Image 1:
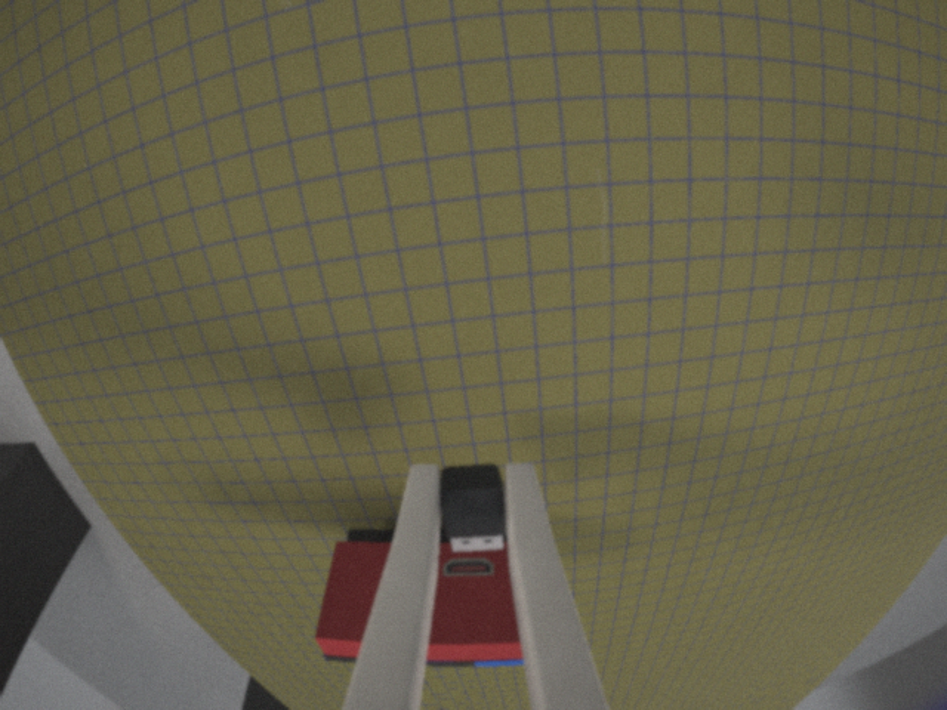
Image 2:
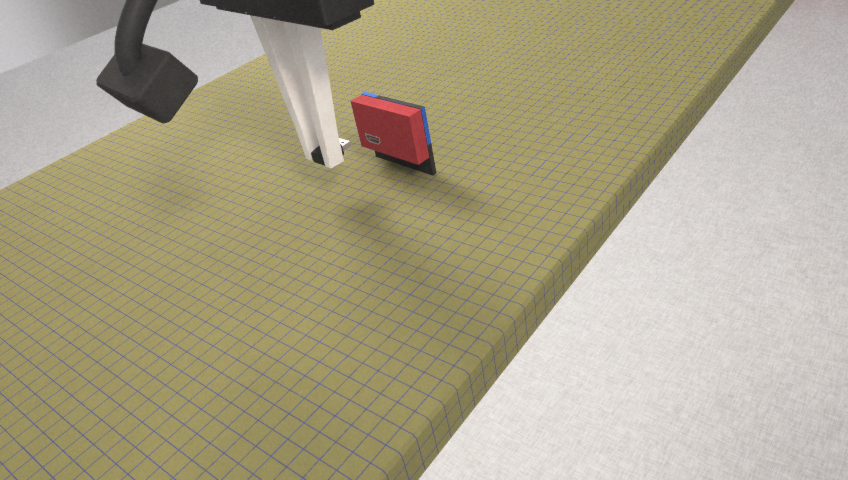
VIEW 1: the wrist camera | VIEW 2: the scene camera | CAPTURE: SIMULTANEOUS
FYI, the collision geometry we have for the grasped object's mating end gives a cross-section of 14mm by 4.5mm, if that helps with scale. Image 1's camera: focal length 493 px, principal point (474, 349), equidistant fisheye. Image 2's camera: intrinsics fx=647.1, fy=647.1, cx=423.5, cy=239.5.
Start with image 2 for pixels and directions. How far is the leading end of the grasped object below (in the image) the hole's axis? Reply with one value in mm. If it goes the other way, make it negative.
-9.7
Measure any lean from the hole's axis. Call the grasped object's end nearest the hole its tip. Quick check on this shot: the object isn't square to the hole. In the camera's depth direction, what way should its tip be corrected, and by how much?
Toward the camera, 2.2°
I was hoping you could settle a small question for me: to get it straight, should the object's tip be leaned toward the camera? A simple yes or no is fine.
Yes
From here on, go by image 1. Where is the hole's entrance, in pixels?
(468, 567)
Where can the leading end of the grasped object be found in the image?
(478, 544)
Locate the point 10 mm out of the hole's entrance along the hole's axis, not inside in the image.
(467, 549)
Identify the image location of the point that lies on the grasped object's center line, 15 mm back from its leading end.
(473, 510)
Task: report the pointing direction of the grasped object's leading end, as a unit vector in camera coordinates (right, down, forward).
[0.08, 0.87, 0.49]
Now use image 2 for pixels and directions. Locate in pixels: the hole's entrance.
(373, 139)
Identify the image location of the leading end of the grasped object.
(344, 141)
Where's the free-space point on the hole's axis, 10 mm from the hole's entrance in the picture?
(363, 145)
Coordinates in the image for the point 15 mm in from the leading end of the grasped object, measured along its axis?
(330, 151)
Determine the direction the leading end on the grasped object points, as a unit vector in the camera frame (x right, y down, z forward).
[0.63, -0.54, 0.55]
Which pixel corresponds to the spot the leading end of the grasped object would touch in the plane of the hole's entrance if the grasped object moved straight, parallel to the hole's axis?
(367, 127)
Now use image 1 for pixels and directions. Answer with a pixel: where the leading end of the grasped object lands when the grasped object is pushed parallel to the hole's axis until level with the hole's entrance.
(479, 589)
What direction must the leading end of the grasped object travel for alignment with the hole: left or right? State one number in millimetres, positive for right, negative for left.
-3.3
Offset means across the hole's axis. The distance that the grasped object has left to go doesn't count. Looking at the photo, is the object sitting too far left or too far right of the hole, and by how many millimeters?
Too far right, 3.3 mm
